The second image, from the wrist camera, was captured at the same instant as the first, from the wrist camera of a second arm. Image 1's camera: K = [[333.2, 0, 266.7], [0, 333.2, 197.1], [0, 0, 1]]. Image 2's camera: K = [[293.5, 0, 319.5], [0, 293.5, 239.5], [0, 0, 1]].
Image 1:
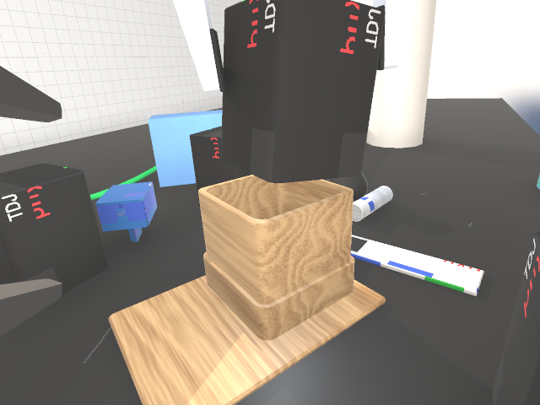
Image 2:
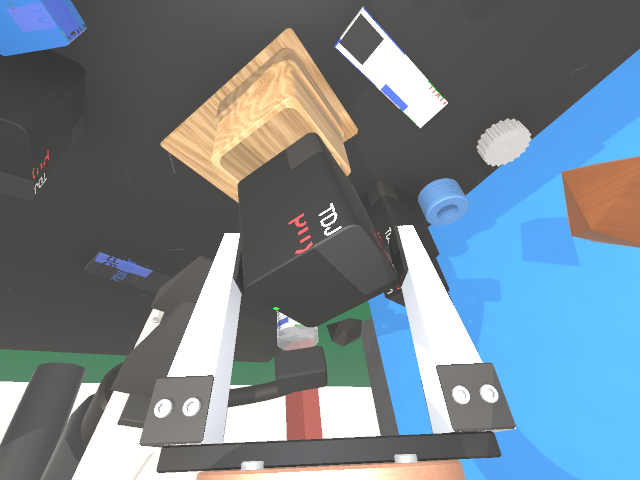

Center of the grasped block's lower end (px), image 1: [288, 167]
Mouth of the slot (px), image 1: [272, 189]
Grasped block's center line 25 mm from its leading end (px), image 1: [293, 110]
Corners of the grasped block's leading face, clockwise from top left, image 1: [219, 159], [298, 156], [363, 175], [272, 184]
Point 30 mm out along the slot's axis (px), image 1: [269, 127]
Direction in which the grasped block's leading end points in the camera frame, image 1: [-0.06, 0.96, 0.29]
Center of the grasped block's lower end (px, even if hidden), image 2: [299, 189]
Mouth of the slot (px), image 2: [284, 167]
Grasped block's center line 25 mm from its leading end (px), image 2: [309, 220]
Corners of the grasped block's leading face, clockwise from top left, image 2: [235, 184], [313, 129], [356, 192], [289, 233]
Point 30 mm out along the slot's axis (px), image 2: [286, 206]
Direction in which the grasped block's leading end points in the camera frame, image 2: [-0.22, -0.71, 0.67]
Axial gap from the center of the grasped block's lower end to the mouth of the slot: 12.3 mm
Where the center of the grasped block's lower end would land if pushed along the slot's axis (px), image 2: [298, 174]
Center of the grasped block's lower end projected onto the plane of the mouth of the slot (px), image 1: [289, 192]
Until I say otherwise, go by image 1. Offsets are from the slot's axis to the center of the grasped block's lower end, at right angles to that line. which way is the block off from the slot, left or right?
right
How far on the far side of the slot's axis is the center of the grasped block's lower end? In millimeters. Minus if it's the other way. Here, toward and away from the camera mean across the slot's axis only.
-5.1
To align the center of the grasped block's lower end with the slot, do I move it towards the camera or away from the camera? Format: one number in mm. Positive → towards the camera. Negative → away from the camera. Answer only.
-5.1
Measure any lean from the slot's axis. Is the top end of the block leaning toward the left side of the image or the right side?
Right side
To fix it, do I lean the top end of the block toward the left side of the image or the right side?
Left side
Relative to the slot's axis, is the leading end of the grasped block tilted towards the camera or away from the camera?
Towards
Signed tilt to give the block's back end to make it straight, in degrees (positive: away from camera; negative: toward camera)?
-4.9°
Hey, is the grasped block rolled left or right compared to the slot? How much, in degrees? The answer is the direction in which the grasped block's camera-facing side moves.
4.2° left
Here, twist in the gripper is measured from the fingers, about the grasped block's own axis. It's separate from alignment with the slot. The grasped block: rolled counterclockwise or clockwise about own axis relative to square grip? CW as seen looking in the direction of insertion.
Counterclockwise
